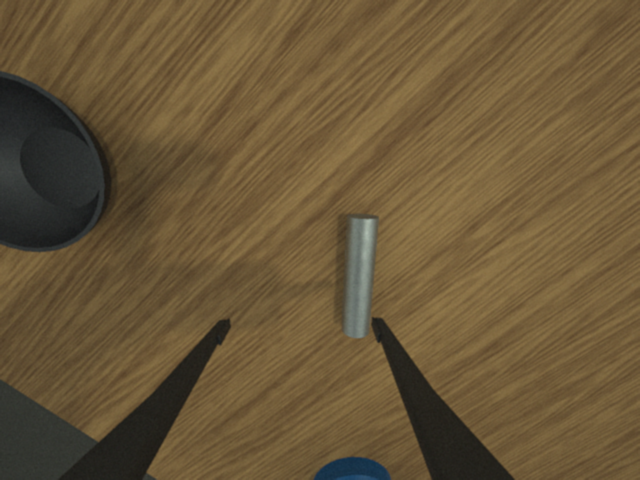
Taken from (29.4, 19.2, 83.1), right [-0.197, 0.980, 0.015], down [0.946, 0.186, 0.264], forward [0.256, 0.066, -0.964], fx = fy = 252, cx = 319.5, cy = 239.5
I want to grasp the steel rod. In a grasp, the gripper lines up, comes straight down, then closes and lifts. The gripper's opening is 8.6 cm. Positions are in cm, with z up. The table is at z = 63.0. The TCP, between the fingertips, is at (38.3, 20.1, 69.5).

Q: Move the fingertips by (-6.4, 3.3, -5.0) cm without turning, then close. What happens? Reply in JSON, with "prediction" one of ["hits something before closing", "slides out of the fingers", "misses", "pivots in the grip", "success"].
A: {"prediction": "slides out of the fingers"}

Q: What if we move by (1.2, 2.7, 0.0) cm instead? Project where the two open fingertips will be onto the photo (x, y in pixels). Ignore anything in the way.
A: (271, 345) and (407, 344)

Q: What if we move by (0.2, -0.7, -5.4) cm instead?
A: (243, 284) and (348, 283)
